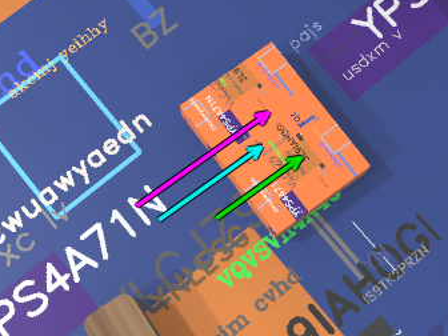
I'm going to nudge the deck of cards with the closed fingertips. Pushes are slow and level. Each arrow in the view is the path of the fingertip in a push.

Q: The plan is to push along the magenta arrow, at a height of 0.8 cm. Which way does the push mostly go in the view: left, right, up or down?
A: right

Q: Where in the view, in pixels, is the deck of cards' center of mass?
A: [273, 139]

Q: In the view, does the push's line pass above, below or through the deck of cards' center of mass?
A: Above it

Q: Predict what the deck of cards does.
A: It slides, and turns clockwise by about 50° (seen from above).
